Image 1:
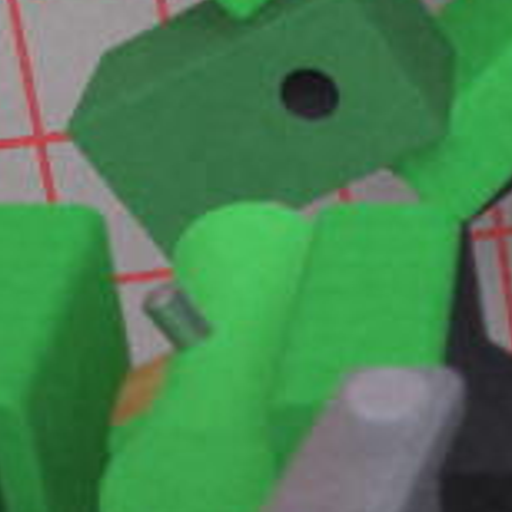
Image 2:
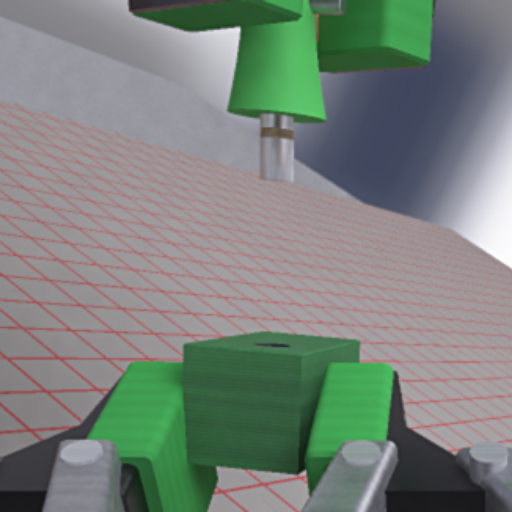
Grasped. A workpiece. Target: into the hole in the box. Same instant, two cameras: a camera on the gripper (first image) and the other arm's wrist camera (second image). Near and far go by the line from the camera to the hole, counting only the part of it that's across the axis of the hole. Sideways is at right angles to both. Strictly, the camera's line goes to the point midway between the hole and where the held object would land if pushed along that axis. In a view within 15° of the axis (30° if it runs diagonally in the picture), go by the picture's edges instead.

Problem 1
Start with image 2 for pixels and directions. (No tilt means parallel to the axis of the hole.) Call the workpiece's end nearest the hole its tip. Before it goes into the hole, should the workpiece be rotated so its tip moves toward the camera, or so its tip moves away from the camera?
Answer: It should be rotated so its tip moves toward the camera.
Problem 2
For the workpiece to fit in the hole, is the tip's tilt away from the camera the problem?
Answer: Yes
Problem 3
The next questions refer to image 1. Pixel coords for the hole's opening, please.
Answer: x=309, y=95
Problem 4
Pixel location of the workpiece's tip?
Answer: x=272, y=224
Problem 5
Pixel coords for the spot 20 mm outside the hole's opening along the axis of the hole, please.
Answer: x=276, y=211
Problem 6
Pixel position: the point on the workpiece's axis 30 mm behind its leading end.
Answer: x=218, y=454
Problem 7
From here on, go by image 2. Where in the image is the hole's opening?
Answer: x=272, y=344
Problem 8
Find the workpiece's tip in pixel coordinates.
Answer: x=276, y=180
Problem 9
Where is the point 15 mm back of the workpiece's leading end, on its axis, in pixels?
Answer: x=278, y=59
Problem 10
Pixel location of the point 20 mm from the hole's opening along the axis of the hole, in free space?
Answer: x=276, y=194
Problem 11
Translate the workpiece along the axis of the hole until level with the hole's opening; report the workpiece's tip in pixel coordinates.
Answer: x=271, y=344
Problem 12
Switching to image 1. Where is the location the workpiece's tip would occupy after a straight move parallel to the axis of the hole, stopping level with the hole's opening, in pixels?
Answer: x=309, y=96
